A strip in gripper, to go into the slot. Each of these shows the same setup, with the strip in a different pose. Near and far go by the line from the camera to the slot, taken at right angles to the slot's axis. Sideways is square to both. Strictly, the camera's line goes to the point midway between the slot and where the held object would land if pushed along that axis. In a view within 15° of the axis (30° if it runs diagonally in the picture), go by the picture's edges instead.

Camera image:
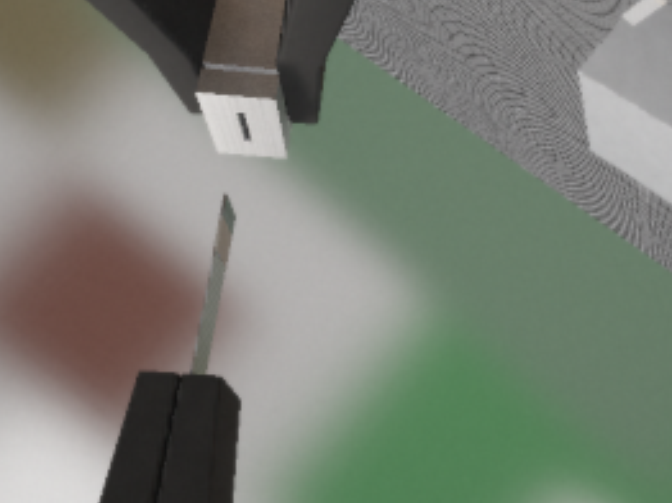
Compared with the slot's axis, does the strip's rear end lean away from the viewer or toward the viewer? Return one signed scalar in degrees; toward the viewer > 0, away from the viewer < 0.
0.0
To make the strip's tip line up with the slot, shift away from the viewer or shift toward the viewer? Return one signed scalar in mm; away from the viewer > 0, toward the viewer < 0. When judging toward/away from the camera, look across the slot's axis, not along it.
0

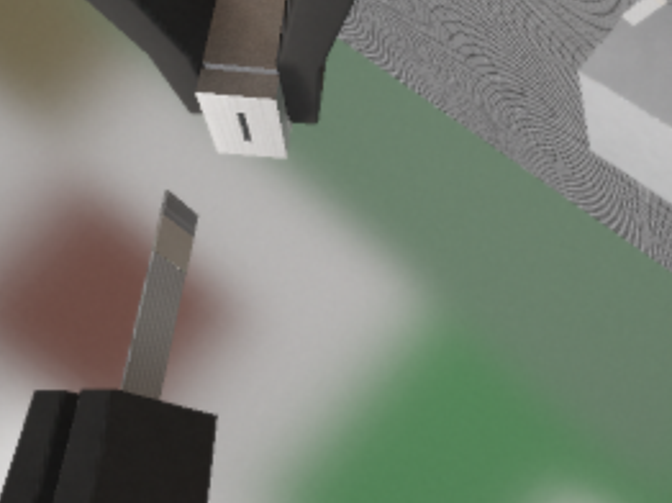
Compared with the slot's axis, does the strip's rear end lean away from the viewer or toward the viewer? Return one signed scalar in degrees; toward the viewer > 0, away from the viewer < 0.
0.0
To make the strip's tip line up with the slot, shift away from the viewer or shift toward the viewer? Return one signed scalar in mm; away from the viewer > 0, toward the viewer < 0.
+10

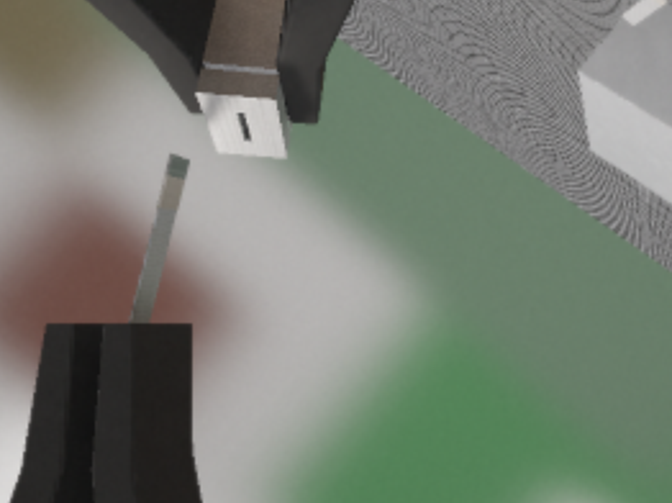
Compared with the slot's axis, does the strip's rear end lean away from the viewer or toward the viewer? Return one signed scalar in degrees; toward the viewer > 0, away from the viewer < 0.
-21.7
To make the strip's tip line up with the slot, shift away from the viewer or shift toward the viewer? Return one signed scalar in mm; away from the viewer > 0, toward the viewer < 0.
-9

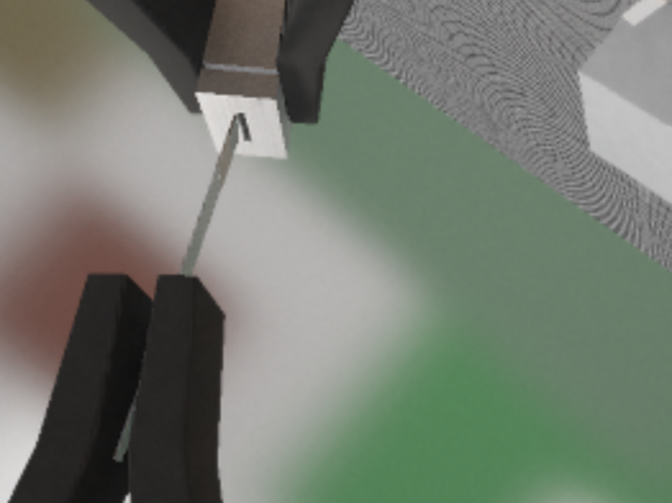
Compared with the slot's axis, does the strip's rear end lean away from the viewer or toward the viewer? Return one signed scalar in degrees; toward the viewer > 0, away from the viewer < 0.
-2.6
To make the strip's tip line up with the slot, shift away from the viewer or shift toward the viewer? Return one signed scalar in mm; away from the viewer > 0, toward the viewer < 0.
+6

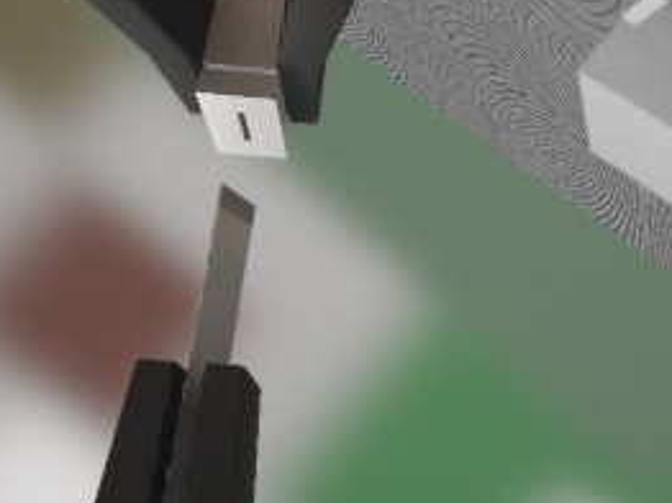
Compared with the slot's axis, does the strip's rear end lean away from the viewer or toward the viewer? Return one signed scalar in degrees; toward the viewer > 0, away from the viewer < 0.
-0.7
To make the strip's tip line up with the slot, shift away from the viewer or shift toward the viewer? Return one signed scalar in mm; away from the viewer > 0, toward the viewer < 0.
+1

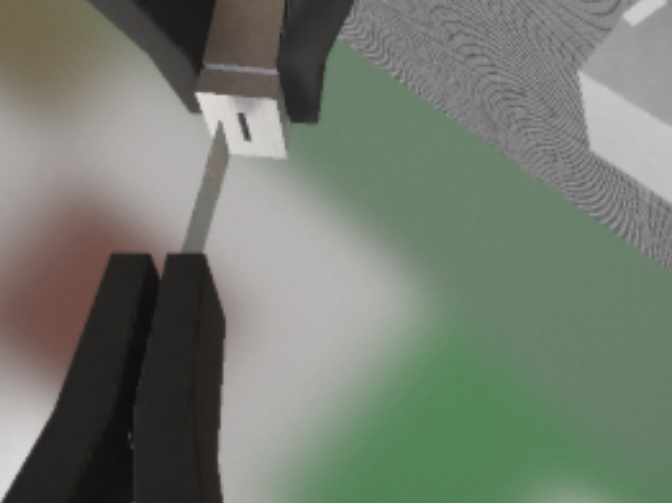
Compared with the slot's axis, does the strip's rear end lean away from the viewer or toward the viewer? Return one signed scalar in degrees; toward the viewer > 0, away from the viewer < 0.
+9.4

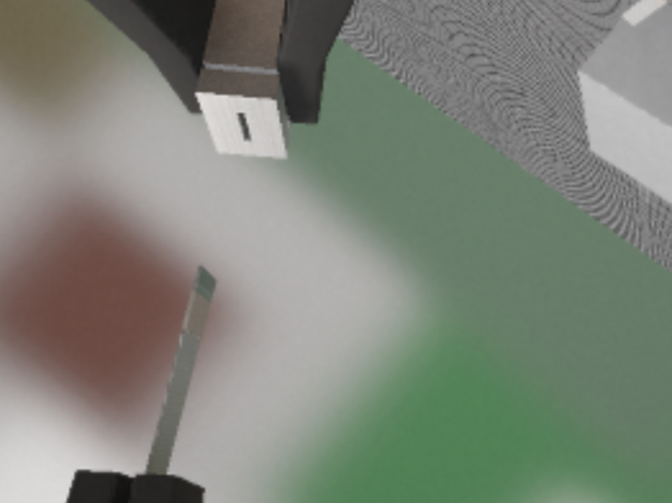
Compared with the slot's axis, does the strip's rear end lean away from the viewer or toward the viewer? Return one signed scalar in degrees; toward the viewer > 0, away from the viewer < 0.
-5.9
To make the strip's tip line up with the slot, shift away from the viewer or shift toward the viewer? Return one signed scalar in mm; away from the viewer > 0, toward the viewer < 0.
+5

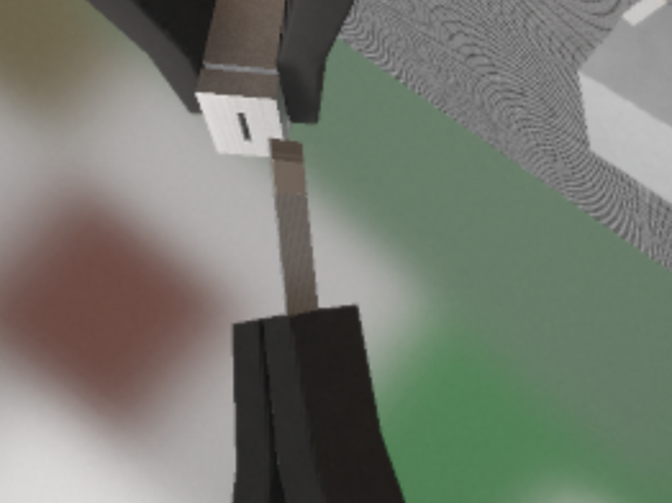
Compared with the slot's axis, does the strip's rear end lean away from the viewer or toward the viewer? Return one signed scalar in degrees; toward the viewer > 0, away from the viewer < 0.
-15.4
